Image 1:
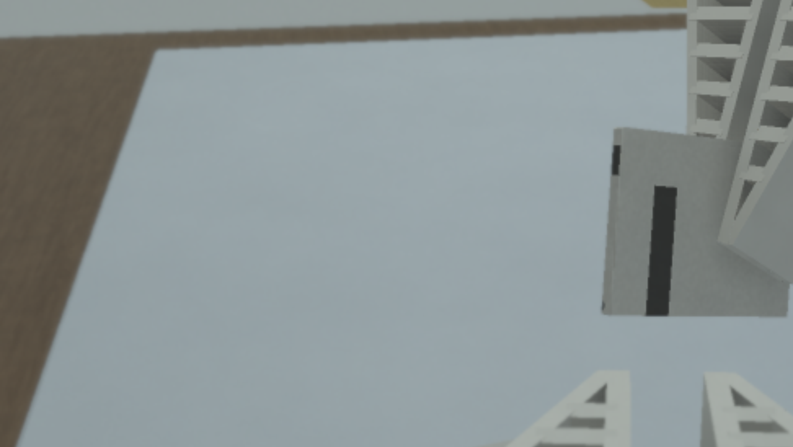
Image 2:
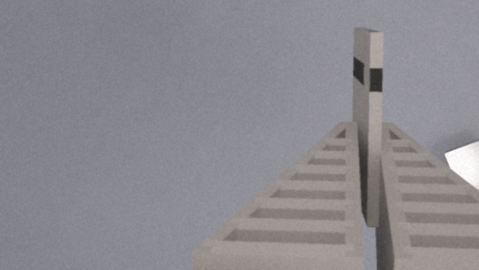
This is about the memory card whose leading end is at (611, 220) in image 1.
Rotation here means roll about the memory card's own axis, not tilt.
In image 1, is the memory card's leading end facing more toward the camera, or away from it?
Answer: Toward
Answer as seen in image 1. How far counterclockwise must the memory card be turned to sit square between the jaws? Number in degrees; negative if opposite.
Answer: -6
